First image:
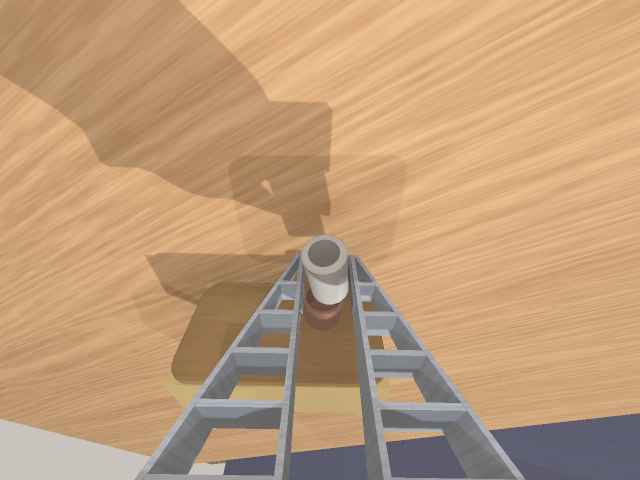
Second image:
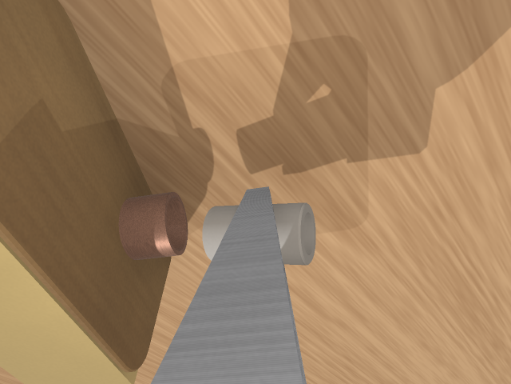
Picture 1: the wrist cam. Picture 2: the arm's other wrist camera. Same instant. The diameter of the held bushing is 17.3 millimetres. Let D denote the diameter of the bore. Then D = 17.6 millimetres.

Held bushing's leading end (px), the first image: [329, 286]
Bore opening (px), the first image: [323, 296]
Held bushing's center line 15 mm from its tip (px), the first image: [327, 271]
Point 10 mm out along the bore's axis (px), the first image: [323, 283]
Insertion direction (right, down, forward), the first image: [-0.02, 0.77, 0.64]
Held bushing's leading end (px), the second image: [217, 233]
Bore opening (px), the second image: [177, 223]
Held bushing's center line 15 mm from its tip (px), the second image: [261, 233]
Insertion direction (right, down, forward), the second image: [-0.98, 0.13, 0.12]
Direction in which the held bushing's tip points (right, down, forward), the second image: [-0.92, 0.05, 0.40]
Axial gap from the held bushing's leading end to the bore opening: 13 mm
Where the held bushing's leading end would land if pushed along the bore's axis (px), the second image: [177, 238]
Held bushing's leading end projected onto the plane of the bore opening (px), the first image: [328, 303]
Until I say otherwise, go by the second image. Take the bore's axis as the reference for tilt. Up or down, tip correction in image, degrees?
Down 5°
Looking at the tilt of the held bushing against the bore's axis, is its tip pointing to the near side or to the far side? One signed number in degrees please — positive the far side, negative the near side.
16
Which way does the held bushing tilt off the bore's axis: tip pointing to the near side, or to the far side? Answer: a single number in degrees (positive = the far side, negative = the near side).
16
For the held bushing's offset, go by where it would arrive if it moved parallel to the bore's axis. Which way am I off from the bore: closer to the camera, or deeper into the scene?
Closer to the camera.
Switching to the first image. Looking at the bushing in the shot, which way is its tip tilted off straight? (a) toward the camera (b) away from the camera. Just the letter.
b
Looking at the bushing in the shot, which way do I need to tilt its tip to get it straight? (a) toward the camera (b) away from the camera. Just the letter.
a
